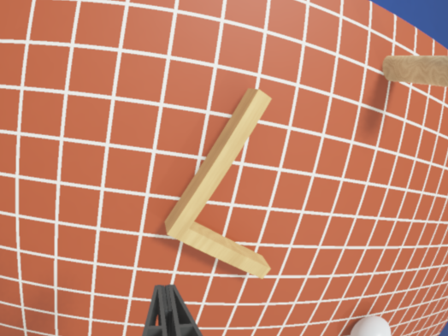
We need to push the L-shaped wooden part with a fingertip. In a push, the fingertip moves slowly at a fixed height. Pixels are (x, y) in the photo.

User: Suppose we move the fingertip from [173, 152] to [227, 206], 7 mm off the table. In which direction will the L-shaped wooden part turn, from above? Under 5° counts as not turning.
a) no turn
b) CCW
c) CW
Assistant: a
